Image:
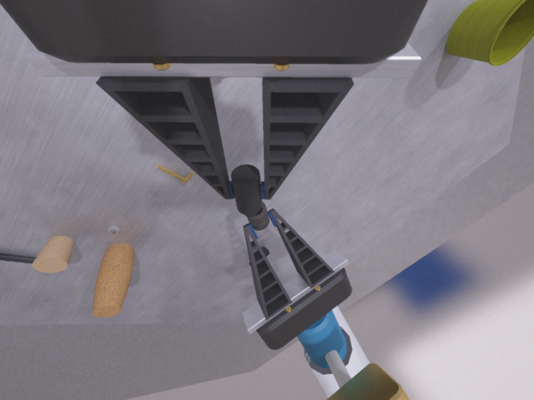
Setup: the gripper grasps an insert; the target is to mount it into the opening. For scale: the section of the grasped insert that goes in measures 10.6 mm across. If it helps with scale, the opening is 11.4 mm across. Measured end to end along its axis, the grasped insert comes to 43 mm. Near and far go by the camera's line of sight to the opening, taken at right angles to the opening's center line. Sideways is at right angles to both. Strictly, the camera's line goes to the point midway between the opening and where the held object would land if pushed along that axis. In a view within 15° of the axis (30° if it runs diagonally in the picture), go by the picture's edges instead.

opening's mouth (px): (255, 208)
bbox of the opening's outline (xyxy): [248, 202, 262, 215]
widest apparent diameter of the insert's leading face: 13 px
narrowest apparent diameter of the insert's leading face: 11 px
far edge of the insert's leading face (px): (248, 206)
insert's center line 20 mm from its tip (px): (248, 196)
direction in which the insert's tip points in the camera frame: [0.00, 0.57, 0.82]
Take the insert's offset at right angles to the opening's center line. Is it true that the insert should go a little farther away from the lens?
Yes
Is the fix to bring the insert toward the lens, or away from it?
Away from the lens, 1.4 mm.
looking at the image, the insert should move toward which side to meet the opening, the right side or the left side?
the right side
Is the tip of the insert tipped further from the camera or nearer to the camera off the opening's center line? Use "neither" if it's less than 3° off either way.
neither
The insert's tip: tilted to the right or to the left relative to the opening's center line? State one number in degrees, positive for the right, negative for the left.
-8
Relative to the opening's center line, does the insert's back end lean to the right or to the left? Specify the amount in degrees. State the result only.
right, 8°
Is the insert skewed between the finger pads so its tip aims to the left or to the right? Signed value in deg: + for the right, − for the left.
0
